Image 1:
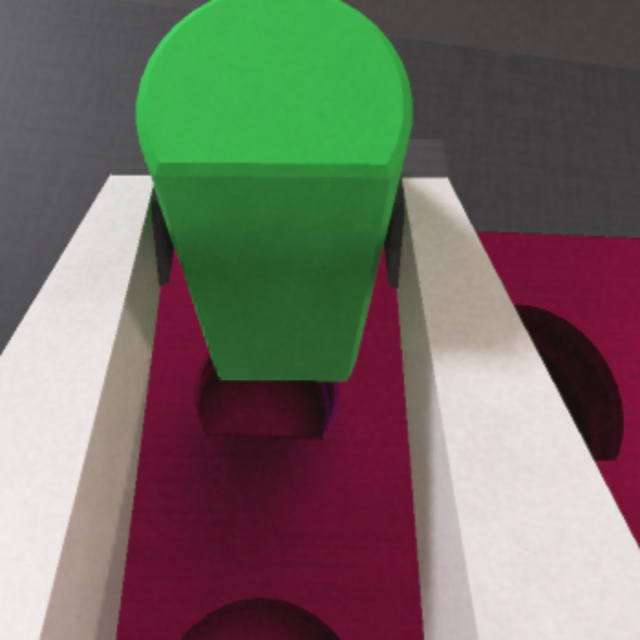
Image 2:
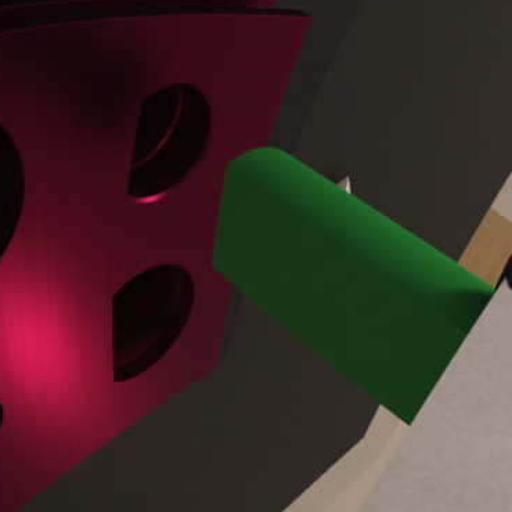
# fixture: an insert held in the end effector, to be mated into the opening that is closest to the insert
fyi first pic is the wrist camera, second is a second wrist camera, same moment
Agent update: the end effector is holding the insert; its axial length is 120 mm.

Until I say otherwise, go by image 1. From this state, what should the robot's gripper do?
Tilt the insert's tail end 4 deg right and 6 deg farther from the camera, pivoting on its tip. Shift the insert 1 mm left and 3 mm closer to the camera. Then push it straight in.
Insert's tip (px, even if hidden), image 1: (284, 335)
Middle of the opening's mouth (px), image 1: (267, 390)
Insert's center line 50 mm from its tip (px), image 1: (281, 270)
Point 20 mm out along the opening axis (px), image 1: (273, 367)
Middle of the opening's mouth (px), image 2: (164, 144)
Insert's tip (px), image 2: (245, 207)
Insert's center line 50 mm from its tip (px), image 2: (387, 312)
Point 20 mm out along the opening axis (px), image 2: (204, 176)
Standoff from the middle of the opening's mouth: 35 mm
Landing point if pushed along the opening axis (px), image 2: (171, 147)
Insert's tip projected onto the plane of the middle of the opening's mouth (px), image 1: (273, 379)
